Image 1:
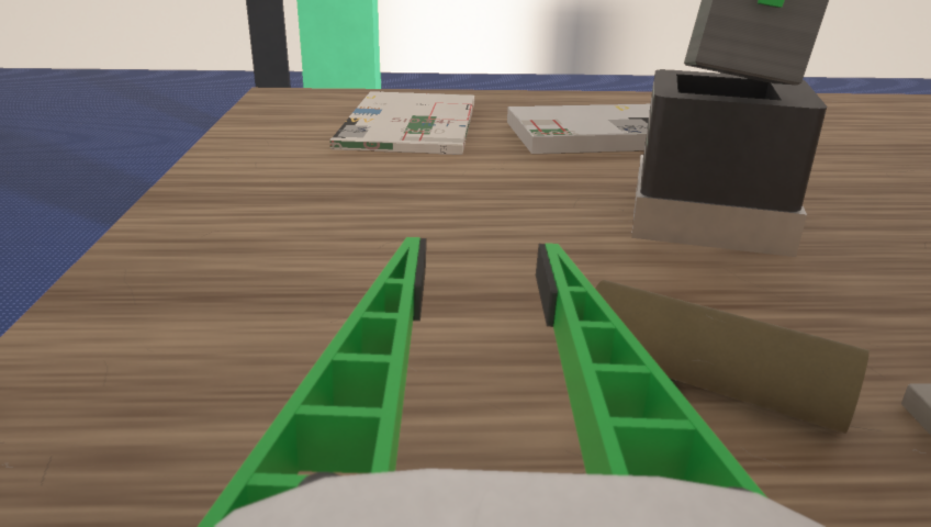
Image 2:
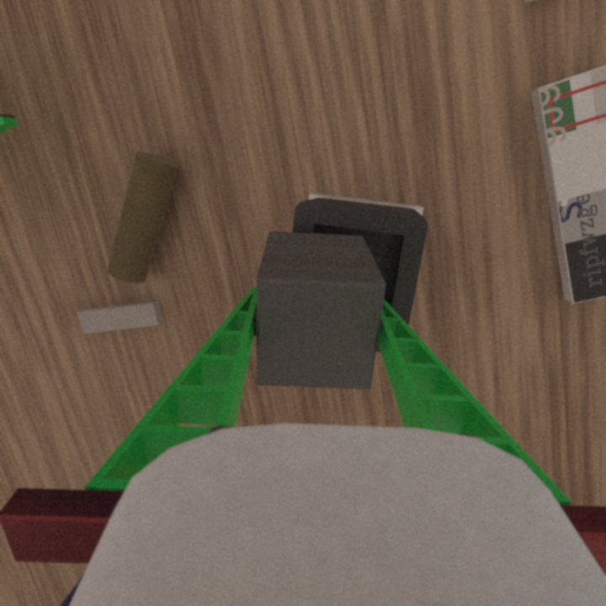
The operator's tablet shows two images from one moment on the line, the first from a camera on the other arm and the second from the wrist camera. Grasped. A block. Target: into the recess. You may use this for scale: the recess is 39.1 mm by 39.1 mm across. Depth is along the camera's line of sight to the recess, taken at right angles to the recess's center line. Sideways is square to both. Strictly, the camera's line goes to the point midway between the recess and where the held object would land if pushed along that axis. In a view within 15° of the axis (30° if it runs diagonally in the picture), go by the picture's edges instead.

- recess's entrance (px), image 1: [725, 86]
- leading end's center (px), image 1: [737, 74]
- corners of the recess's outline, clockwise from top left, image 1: [676, 73], [768, 80], [782, 100], [677, 92]
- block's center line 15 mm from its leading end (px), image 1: [749, 35]
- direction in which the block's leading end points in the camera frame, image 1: [-0.20, 0.94, 0.29]
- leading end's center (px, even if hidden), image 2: [313, 276]
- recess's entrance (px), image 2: [352, 273]
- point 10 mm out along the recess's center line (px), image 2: [350, 278]
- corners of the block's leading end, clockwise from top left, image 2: [271, 232], [360, 237], [351, 316], [270, 312]
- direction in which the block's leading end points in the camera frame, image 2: [-0.01, -0.42, 0.91]
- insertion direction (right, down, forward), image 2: [0.18, -0.27, 0.95]
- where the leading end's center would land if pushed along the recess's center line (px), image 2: [316, 272]
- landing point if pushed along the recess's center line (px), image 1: [733, 95]
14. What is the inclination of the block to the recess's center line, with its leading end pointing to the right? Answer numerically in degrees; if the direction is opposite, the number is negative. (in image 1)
-6
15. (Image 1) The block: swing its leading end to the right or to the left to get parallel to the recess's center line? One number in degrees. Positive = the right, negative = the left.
6
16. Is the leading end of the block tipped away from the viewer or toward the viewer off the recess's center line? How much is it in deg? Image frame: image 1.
toward, 12°
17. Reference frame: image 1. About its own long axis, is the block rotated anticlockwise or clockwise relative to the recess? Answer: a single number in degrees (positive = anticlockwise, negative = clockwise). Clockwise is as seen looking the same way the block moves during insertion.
2
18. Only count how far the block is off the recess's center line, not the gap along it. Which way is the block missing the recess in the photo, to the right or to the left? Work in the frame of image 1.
It's missing it to the right.
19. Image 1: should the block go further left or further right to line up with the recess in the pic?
further left
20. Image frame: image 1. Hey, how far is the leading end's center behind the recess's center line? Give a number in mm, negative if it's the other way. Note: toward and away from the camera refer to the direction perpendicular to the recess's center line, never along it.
-15.8
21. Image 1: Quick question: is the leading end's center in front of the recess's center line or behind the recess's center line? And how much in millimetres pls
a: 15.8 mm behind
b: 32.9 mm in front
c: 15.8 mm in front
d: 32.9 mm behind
c
